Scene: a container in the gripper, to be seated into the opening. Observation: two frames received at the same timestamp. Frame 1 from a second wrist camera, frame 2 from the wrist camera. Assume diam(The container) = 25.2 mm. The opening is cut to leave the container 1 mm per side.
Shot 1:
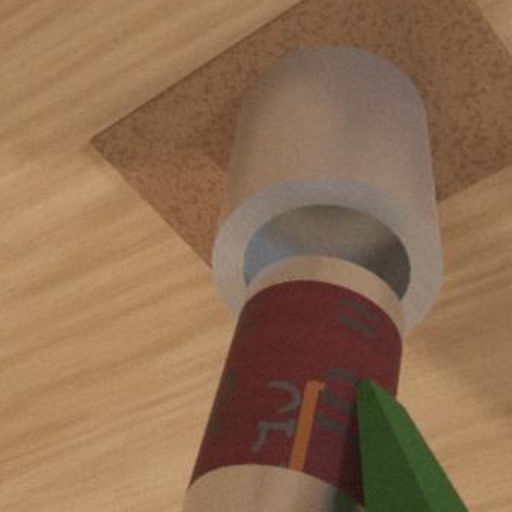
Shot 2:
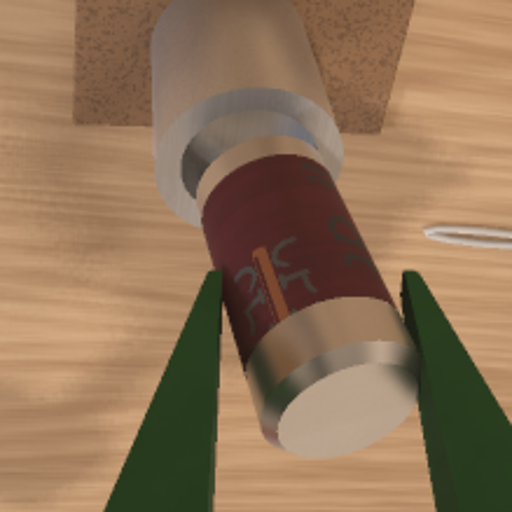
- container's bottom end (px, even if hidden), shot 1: (325, 305)
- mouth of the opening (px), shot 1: (325, 271)
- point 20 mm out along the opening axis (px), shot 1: (322, 361)
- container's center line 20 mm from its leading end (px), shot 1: (304, 407)
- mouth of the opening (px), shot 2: (250, 165)
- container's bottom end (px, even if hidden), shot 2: (259, 181)
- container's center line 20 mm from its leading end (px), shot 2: (290, 261)
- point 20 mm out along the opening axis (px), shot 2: (263, 240)
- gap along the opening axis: 6.1 mm
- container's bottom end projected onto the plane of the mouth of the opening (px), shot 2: (255, 159)
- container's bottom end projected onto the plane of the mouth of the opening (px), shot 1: (326, 279)

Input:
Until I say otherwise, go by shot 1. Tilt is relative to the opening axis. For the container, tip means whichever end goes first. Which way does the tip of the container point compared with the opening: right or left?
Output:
Right

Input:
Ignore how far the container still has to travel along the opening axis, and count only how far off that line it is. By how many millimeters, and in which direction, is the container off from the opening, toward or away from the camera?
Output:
1.7 mm away from the camera

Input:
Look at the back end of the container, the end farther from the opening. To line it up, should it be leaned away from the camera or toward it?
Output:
Toward it

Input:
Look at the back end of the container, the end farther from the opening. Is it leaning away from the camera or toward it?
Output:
Away
